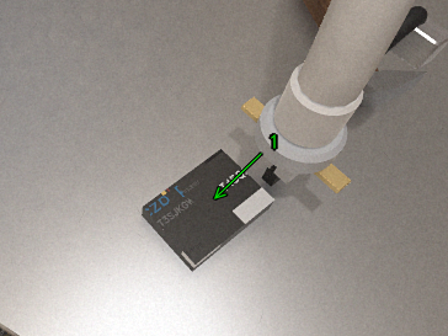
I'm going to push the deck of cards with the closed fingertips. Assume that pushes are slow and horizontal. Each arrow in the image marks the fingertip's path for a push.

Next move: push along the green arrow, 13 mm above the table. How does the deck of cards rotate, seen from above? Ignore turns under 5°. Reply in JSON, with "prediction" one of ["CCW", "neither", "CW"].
{"prediction": "neither"}
